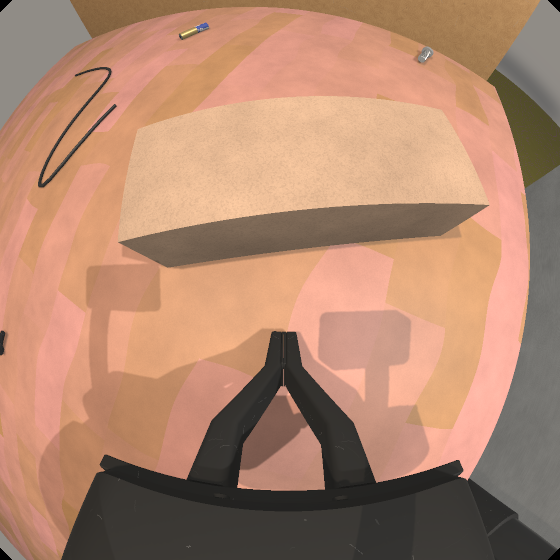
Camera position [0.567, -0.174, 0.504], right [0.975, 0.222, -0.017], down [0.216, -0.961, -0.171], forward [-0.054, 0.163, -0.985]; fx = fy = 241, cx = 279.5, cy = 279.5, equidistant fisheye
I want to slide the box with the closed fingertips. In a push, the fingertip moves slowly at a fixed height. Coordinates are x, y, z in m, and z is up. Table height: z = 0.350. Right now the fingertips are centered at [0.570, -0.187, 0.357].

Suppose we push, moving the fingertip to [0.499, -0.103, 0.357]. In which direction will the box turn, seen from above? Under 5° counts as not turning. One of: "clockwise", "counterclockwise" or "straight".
clockwise
